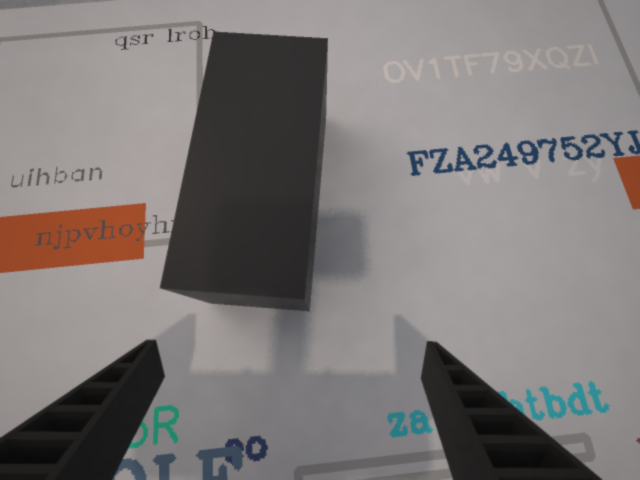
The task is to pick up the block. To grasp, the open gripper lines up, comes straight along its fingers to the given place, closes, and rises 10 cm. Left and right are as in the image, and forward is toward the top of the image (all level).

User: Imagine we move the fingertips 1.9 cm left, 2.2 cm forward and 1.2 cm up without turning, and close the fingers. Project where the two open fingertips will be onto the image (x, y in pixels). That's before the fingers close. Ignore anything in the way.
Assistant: (97, 291) and (371, 292)

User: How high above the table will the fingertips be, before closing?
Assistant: 5.4 cm

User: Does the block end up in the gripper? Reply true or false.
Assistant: false
